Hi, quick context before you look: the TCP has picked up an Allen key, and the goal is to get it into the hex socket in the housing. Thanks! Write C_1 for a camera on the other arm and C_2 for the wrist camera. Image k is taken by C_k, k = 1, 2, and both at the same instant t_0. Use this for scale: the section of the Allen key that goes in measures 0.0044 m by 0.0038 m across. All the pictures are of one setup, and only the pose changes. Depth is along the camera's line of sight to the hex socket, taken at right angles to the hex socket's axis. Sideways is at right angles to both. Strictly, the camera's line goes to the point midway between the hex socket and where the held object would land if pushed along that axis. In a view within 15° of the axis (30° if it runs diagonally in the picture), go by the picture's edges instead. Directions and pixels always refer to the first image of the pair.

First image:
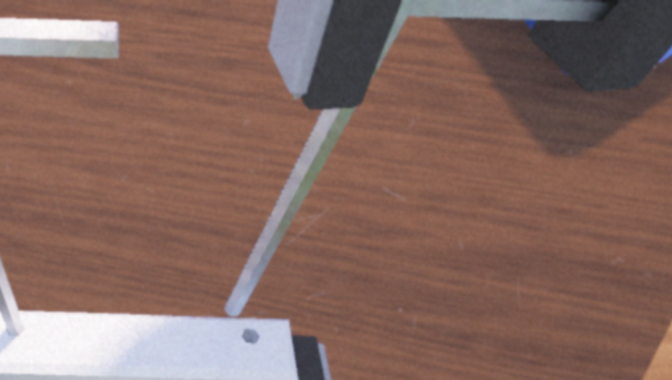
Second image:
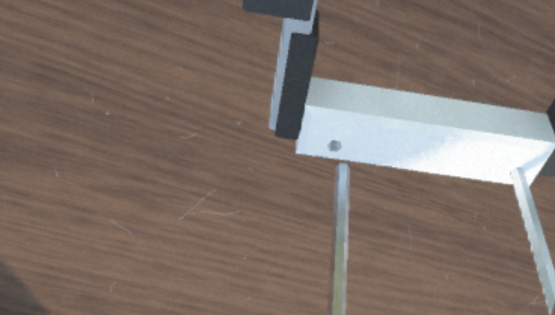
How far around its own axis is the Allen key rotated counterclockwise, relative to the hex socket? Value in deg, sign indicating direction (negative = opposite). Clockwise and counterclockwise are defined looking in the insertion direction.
+7
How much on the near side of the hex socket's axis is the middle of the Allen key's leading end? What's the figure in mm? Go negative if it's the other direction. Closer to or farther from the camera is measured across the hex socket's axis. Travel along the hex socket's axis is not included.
-5.0
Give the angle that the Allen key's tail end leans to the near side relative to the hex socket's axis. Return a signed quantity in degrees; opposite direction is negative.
+3
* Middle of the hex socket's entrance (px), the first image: x=250, y=336

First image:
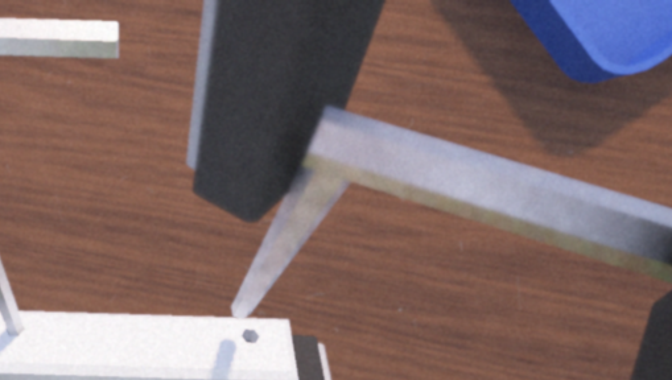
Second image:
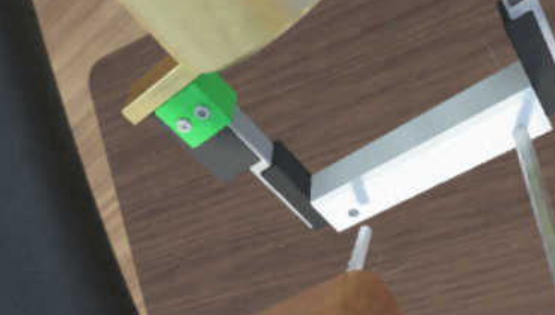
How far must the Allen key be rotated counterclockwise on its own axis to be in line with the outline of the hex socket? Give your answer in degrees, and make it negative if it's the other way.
+21
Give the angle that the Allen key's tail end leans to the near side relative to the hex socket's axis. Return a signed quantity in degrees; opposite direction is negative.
+25
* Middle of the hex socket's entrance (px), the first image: x=250, y=336

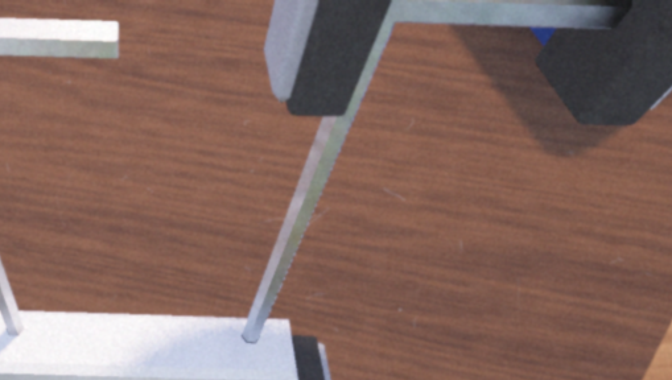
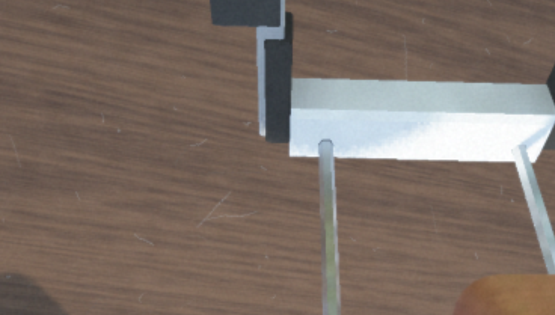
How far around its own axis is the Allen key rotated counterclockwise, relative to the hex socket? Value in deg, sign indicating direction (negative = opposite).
0
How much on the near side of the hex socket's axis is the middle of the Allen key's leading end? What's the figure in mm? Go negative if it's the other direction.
0.0
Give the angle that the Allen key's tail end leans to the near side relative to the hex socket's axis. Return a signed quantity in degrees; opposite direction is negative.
0
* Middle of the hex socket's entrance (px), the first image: x=250, y=336
